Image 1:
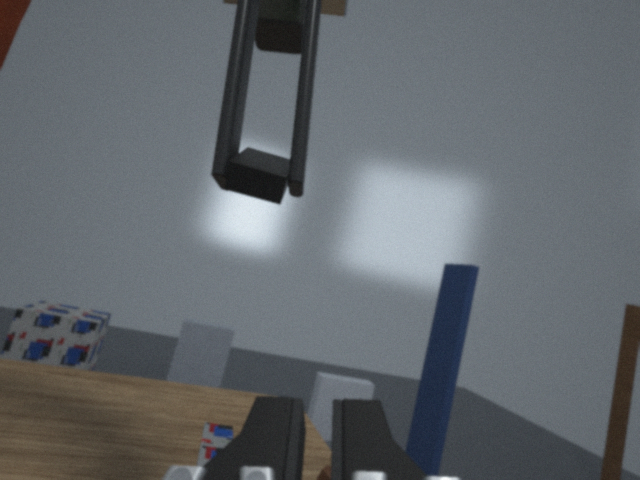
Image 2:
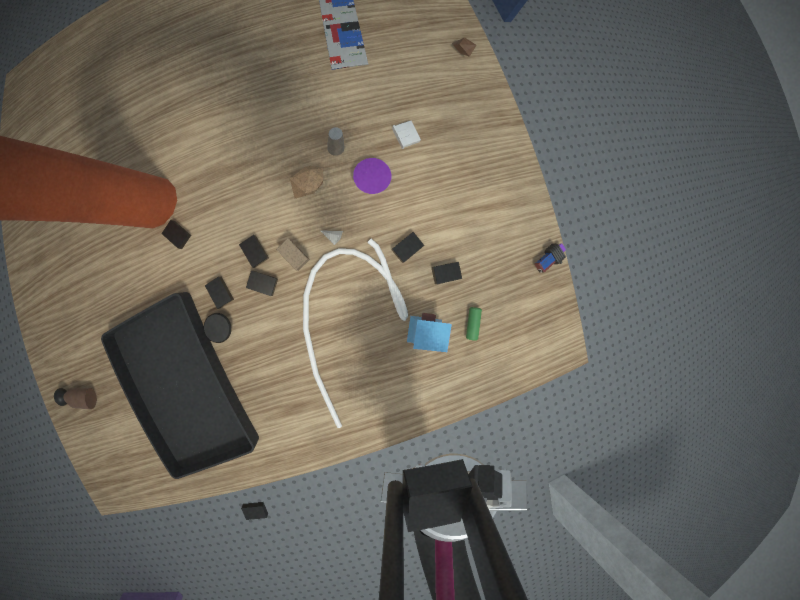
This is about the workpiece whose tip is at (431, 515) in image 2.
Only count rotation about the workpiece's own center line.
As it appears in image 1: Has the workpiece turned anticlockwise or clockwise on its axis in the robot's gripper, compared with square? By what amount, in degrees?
11° clockwise
